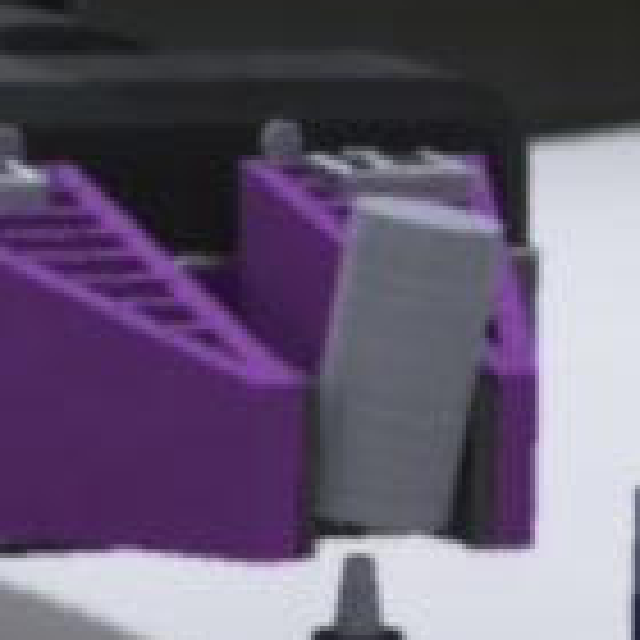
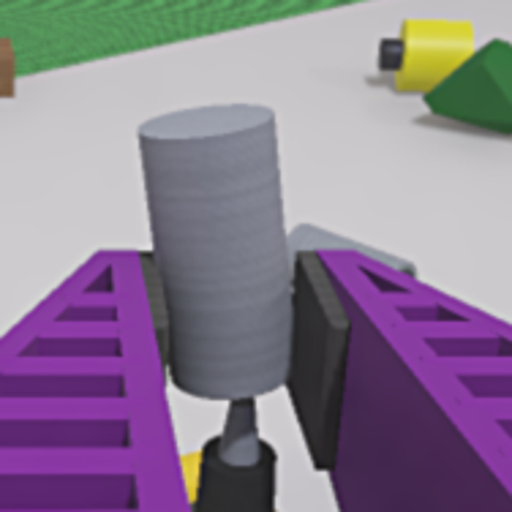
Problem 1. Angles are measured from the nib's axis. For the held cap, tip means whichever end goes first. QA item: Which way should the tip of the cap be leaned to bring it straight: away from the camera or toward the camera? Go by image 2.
The tip should be leaned 5° away from the camera.
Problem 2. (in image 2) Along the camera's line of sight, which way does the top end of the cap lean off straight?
Away from the camera
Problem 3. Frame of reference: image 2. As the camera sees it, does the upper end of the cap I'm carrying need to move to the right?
Yes
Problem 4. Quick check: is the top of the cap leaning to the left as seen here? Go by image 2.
Yes.
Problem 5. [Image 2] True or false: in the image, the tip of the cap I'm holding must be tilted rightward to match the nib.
False
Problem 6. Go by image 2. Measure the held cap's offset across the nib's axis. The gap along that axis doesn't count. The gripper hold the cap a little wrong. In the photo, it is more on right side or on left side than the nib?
Left side
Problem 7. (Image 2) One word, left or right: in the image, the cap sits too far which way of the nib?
left
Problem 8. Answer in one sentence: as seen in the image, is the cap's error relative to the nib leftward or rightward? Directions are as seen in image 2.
Its error is leftward.
